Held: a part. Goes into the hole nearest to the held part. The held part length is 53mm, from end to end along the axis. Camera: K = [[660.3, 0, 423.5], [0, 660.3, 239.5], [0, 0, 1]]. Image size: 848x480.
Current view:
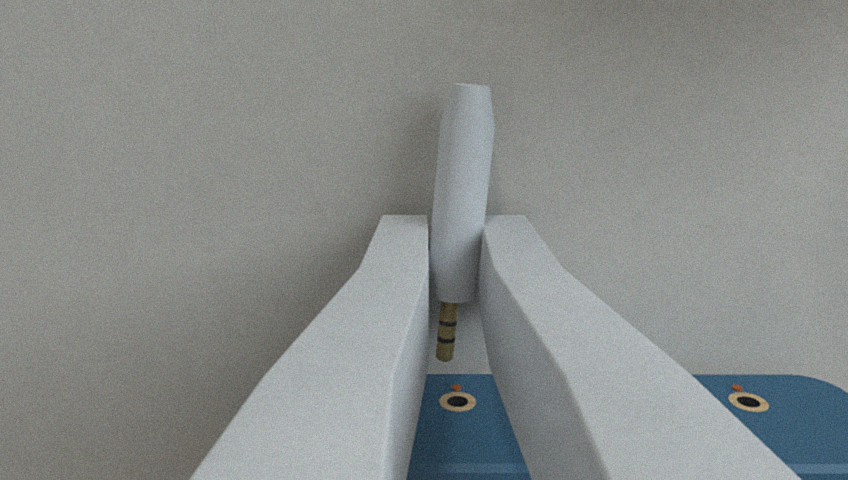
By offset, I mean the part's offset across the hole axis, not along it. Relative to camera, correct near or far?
Near

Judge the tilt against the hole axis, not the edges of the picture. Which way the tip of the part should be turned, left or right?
It should be turned to the right.

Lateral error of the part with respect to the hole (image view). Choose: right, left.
Left

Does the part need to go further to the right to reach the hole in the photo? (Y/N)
Y

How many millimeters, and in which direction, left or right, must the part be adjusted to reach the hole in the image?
2.7 mm, right
